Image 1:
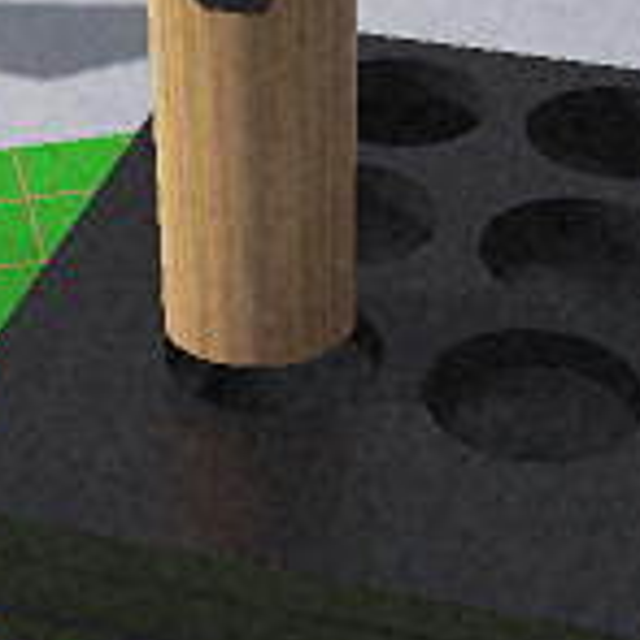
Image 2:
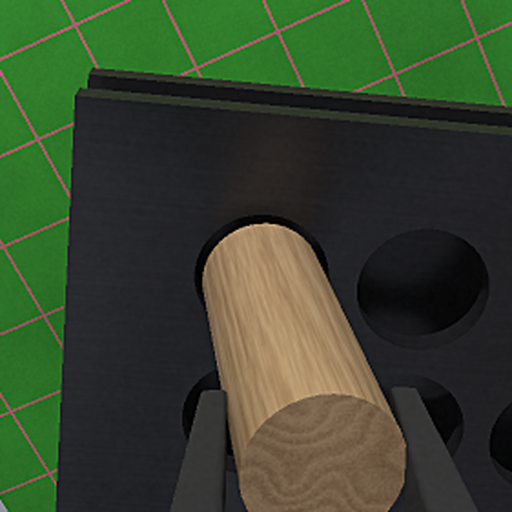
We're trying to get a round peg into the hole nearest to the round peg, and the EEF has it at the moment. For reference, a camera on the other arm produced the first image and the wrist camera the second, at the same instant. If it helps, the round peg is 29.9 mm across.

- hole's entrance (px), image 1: (273, 349)
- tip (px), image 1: (260, 320)
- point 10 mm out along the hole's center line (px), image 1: (273, 297)
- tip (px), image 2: (261, 279)
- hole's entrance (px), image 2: (261, 277)
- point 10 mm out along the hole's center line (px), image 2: (262, 295)
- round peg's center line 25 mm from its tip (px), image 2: (276, 324)
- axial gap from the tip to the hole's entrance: 5.3 mm
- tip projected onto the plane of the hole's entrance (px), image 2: (261, 269)
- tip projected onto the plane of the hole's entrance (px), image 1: (260, 347)

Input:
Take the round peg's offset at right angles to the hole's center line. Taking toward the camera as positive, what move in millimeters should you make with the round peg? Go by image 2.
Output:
-2.1 mm

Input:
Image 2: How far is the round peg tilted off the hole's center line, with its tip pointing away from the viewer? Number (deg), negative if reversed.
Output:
+1.7

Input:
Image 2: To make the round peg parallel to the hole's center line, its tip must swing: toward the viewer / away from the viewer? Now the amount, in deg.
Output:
toward, 1.7°

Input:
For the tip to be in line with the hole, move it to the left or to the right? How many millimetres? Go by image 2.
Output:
right, 0.1 mm

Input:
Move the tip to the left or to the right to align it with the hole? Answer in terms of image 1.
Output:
right

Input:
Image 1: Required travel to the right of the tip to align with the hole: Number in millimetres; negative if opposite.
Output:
+2.1
